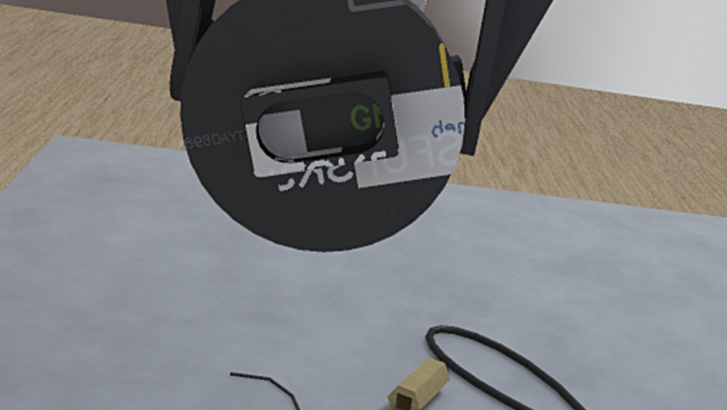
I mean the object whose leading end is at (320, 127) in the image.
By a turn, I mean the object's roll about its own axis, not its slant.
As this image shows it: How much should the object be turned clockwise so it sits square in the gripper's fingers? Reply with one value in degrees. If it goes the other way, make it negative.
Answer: 19
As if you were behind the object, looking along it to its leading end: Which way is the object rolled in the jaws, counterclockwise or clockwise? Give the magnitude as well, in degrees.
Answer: 19° clockwise
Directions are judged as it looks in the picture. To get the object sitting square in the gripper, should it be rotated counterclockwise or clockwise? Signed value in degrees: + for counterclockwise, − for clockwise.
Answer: -19
